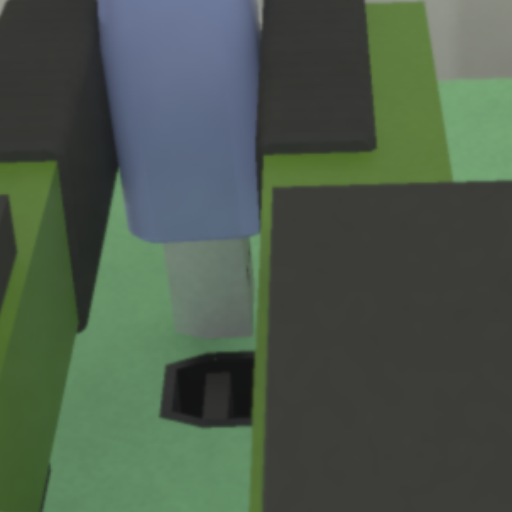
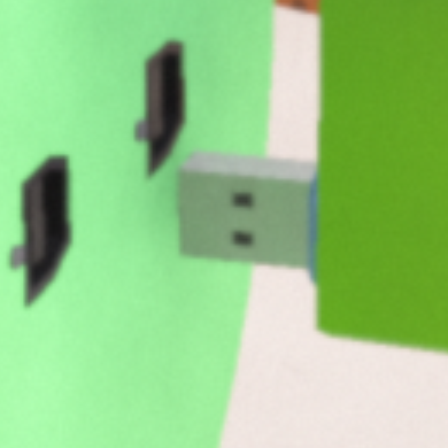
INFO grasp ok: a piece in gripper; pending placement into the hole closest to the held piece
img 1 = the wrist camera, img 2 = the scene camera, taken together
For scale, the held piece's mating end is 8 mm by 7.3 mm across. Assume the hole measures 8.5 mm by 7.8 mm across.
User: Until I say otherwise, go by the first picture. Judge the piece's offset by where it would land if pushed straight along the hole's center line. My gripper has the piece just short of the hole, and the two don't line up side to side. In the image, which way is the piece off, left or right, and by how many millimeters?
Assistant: Right, 0.7 mm
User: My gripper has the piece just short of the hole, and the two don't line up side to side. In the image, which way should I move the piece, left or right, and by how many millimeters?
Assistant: Left, 0.7 mm
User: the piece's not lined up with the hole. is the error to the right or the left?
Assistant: to the right
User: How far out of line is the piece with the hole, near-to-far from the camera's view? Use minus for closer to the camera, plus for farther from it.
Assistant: +8.5 mm
